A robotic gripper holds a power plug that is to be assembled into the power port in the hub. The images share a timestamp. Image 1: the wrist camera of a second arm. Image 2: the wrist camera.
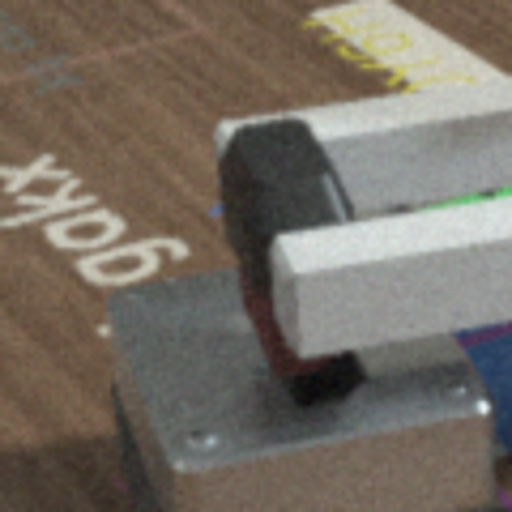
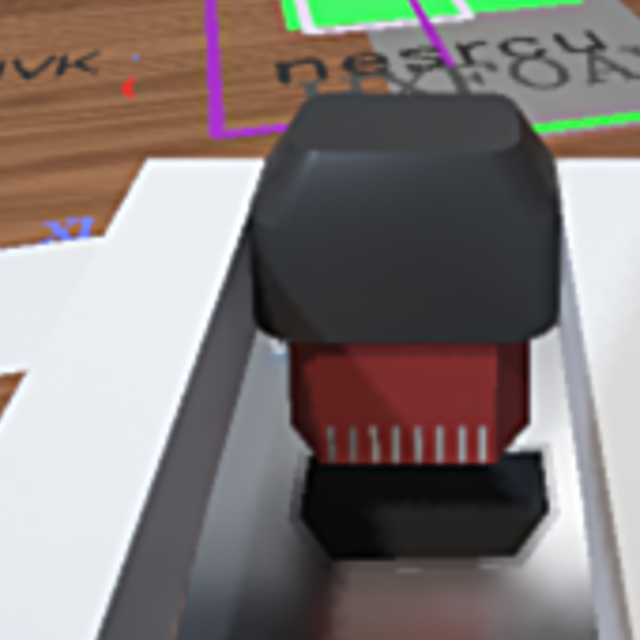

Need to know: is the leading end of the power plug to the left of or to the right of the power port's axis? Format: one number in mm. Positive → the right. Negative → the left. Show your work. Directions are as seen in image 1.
Lower end at (295, 333), power port at (316, 360)
Gap along the axis ≈ 6.5 mm
Pushed straight in, it lands at (297, 369)
Its miss has a component of 19.3 px to the left
Scale that way ≈ 6.46 px/mm
Offset = 19.3 / 6.46 = 3.0 mm
So: -3.0

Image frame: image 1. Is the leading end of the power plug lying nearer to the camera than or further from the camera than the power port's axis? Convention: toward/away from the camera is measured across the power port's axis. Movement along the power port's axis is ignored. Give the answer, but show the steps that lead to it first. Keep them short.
Image 1: lower end at (295, 333), power port at (316, 360)
Image 2: lower end at (410, 417), power port at (424, 503)
Let g be the gap along the axis, d the offset away from image 1's camera, and s the offset to the right in image 1
s ≈ -3.0 mm
In image 1 it looks 4.4 mm out along the axis: 0.85 g + 0.53 d = 4.4
In image 2 it looks -1.3 mm across the axis (right is positive): 0.97 d - 0.24 s = -1.3
Solving: g = 6.5 mm, d = -2.1 mm
So: nearer

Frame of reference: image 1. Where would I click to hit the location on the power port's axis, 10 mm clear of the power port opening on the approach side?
(312, 305)

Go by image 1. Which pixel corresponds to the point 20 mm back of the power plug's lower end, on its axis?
(286, 217)

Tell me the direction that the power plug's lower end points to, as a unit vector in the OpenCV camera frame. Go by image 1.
[0.05, 0.84, 0.54]

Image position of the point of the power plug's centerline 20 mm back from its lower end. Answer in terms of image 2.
(408, 230)

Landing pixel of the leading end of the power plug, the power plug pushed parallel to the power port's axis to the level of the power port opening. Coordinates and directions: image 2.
(411, 475)
